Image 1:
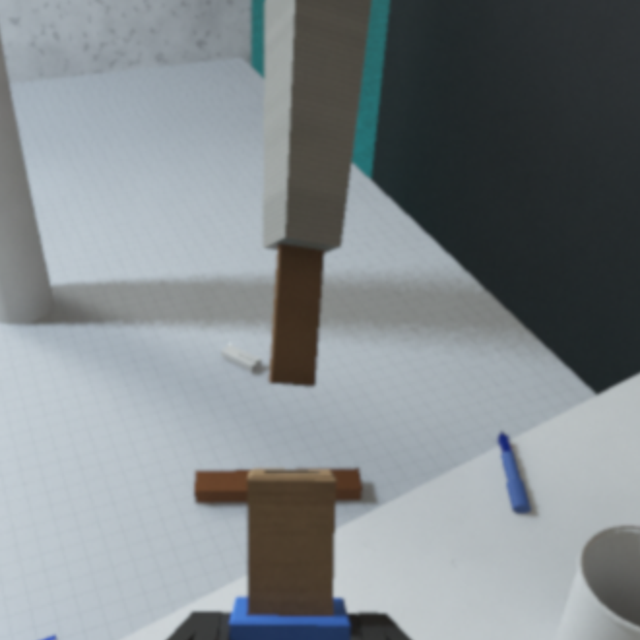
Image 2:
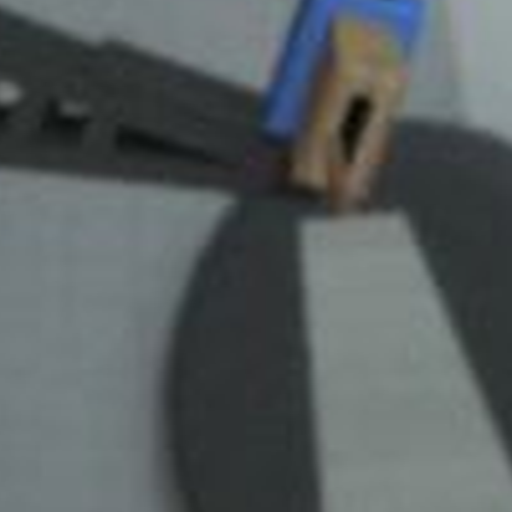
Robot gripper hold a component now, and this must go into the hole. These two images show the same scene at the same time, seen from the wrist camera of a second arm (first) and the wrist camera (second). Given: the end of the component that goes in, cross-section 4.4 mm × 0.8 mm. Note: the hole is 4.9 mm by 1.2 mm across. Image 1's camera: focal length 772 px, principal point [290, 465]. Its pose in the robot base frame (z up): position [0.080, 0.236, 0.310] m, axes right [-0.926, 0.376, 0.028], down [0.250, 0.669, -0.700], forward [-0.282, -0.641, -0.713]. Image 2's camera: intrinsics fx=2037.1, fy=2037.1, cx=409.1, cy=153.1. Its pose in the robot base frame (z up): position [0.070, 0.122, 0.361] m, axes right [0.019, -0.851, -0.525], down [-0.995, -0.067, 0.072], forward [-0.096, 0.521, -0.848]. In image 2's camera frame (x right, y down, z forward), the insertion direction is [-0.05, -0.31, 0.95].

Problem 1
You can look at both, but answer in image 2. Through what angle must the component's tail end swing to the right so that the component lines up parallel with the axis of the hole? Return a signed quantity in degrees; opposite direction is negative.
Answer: -3.9
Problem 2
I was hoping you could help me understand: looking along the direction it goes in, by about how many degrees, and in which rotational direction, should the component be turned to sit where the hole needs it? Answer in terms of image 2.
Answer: 23.1° clockwise
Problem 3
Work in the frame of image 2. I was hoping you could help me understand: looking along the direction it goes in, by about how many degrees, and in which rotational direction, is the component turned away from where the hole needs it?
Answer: 23.1° counterclockwise
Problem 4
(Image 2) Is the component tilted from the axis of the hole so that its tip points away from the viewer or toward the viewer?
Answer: toward
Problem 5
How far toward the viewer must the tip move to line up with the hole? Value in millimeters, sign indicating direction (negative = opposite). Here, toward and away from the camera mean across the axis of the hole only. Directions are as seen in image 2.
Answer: -1
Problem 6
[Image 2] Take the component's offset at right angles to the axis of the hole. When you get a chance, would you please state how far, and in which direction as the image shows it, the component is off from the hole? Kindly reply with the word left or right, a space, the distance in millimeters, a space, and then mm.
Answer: left 1 mm
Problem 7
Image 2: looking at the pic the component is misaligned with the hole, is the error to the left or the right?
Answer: to the left
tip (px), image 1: [292, 385]
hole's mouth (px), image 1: [291, 471]
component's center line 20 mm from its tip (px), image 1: [306, 161]
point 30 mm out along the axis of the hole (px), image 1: [295, 136]
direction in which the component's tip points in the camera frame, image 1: [-0.07, 1.00, 0.05]
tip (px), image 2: [333, 170]
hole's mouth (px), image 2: [349, 134]
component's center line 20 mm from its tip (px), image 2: [370, 335]
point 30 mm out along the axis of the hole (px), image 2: [364, 327]
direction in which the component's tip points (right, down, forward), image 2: [-0.12, -0.39, 0.91]
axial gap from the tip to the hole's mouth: 8 mm
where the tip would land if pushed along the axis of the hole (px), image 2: [330, 127]
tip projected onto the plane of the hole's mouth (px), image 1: [291, 474]
